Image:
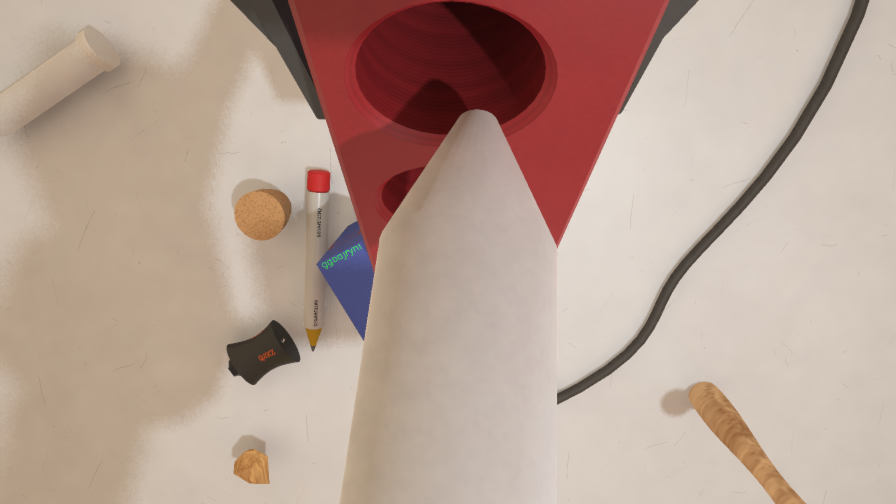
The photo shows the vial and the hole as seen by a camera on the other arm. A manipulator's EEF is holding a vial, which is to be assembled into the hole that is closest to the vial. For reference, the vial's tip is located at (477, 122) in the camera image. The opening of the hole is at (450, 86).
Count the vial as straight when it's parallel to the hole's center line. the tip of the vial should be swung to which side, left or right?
left

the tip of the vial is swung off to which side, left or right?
right

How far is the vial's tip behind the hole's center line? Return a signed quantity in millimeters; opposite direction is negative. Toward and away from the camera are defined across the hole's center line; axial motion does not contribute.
4.7

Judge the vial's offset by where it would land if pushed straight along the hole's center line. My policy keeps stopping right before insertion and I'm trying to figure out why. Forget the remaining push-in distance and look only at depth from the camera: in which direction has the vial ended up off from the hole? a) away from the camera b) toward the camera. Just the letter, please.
a

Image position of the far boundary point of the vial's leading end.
(477, 134)

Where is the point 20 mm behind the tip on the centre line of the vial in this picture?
(465, 278)

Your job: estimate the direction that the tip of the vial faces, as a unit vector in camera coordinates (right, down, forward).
[0.09, -0.91, 0.41]

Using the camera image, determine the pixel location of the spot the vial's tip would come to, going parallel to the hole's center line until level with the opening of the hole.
(477, 112)
